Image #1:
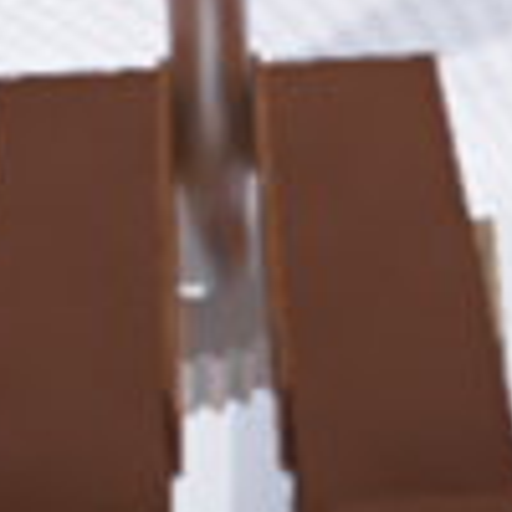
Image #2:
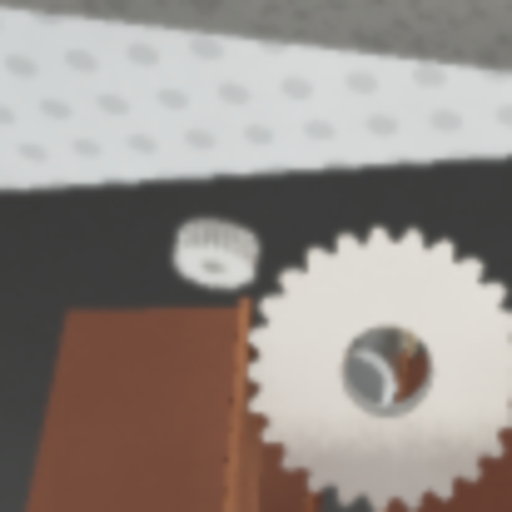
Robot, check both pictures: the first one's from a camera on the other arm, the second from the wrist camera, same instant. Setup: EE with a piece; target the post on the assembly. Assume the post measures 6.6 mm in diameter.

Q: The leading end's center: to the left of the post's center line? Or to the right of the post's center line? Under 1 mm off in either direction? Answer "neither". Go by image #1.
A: Left
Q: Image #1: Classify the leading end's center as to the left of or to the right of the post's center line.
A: Left
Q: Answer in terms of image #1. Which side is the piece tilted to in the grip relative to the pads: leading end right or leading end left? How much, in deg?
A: 0°
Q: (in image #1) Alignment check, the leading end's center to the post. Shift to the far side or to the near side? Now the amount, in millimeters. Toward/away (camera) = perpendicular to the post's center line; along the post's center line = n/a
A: Near side, 2.9 mm
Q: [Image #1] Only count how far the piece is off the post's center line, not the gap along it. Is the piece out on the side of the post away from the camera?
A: Yes
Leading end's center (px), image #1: (194, 262)
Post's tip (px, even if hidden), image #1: (220, 268)
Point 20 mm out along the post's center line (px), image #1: (227, 390)
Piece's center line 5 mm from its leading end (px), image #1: (194, 294)
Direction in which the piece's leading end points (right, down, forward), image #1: [0.02, -0.72, -0.70]
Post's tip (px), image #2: (356, 387)
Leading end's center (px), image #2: (387, 361)
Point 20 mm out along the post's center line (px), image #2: (338, 421)
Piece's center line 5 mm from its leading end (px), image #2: (387, 367)
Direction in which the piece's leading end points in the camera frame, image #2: [-0.03, -0.08, 1.00]
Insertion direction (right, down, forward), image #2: [0.01, -0.09, 1.00]
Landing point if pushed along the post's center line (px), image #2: (388, 358)
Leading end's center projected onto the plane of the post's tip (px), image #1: (193, 246)
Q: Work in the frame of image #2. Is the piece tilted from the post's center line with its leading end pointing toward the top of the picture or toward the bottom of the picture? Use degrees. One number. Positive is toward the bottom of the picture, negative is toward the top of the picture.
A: 1
